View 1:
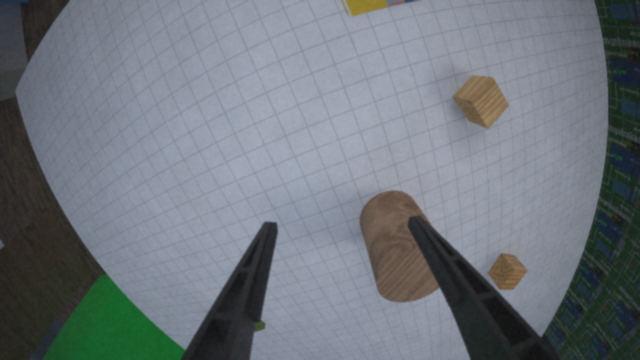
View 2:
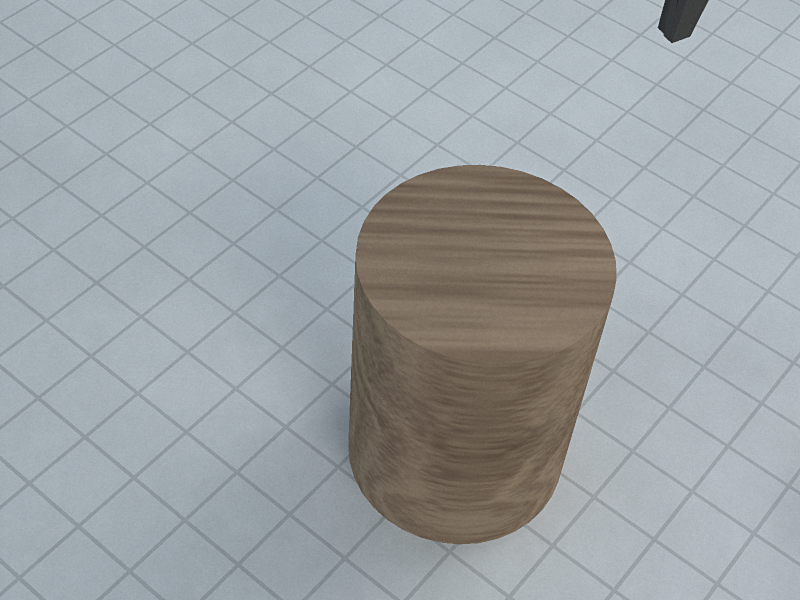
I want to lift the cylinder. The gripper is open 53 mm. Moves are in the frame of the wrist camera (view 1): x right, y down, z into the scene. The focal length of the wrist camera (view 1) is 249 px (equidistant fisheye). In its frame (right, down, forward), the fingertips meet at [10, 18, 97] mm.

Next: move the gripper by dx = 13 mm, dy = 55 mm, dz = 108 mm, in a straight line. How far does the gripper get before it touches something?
About 42 mm

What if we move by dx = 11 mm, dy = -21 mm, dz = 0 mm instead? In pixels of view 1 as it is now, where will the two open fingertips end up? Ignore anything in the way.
[304, 173] and [431, 170]

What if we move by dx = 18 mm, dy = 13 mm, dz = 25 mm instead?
[322, 242] and [421, 236]
